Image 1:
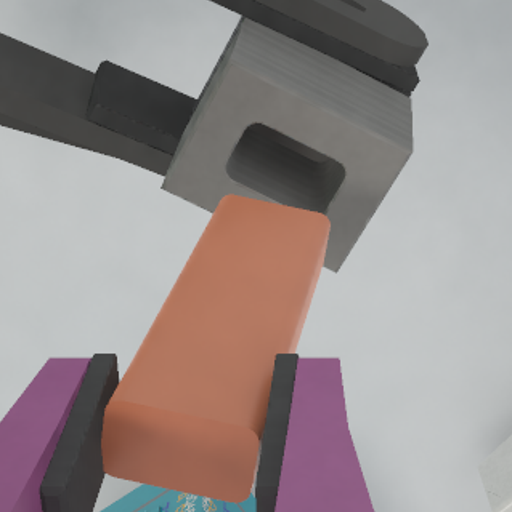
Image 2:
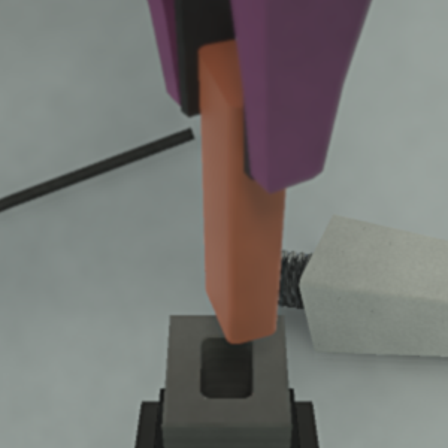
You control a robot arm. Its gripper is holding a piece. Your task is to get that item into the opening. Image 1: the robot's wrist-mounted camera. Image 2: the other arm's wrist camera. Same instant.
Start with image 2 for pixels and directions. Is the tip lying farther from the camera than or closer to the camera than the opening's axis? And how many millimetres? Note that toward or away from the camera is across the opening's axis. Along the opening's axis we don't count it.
0 mm
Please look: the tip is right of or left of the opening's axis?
right
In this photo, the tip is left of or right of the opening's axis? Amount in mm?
right, 2 mm
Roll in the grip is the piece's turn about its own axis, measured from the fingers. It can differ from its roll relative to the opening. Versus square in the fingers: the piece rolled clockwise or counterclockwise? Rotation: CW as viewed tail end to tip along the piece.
clockwise
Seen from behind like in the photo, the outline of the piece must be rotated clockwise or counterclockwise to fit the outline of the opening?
clockwise
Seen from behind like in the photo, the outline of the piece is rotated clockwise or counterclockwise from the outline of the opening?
counterclockwise
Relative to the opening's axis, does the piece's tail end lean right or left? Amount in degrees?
0°
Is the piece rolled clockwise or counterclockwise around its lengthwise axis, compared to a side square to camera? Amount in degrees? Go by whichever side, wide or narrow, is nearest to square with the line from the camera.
counterclockwise, 20°
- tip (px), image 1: [271, 233]
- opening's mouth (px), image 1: [285, 172]
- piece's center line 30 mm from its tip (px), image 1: [186, 432]
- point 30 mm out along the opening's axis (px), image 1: [249, 349]
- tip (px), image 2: [240, 308]
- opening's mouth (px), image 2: [226, 365]
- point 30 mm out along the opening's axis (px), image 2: [226, 163]
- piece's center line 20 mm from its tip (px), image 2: [242, 177]
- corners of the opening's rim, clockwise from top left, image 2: [201, 335], [252, 335], [254, 397], [199, 397]
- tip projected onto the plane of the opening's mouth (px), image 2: [239, 363]
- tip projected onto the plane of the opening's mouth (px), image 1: [281, 186]
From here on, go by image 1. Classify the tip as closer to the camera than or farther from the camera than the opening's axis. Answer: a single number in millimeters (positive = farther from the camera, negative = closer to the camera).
2
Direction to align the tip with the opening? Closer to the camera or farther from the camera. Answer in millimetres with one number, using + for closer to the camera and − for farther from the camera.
2
